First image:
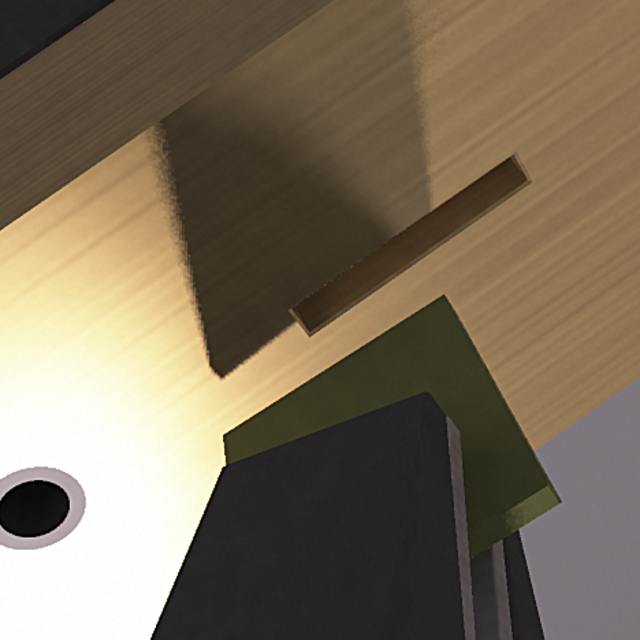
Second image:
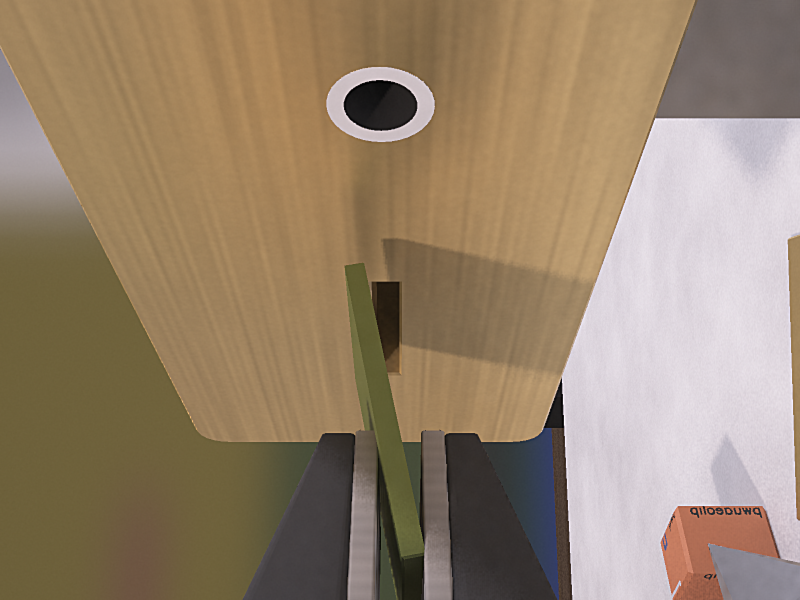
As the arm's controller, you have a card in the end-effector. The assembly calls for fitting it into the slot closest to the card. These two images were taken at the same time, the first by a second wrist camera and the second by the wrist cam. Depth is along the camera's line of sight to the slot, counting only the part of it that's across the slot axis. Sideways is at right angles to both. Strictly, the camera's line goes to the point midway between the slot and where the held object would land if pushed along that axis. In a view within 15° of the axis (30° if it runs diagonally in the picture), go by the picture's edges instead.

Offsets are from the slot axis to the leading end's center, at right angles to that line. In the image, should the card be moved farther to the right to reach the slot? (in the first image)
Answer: Yes

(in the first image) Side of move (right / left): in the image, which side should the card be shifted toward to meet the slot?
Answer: Right

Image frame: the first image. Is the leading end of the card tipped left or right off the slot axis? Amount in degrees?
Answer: 5° right

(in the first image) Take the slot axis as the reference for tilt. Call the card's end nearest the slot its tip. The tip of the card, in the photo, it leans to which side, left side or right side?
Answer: right

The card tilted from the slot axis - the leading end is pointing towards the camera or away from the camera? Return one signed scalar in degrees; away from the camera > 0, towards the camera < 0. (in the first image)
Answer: 11

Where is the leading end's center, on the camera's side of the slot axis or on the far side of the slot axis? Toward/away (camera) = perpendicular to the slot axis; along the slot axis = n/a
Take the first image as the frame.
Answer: Far side

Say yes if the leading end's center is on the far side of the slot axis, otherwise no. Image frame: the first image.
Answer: Yes

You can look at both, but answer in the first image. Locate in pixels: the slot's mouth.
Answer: (412, 245)

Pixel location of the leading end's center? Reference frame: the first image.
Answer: (338, 372)

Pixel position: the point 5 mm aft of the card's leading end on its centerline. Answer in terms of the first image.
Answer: (346, 398)

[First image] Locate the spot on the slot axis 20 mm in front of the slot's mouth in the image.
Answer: (499, 357)

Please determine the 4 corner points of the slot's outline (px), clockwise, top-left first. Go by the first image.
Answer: (292, 310), (514, 155), (529, 181), (310, 333)

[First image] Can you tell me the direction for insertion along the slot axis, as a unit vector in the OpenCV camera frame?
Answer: [-0.32, -0.44, 0.84]

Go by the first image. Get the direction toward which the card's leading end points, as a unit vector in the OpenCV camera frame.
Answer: [-0.16, -0.34, 0.92]

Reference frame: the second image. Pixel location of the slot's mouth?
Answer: (386, 332)

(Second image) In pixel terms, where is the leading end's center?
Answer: (359, 325)

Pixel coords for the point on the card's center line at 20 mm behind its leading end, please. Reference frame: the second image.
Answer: (390, 484)

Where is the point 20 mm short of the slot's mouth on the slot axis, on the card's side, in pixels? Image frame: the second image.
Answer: (385, 480)

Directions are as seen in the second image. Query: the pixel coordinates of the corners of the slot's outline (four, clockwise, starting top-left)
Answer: (371, 282), (399, 282), (399, 374), (376, 374)

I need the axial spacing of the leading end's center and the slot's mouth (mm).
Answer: 5.6

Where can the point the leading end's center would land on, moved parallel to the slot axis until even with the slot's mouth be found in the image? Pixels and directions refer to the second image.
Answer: (360, 284)

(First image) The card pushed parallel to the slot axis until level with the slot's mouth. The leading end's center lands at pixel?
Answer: (320, 340)
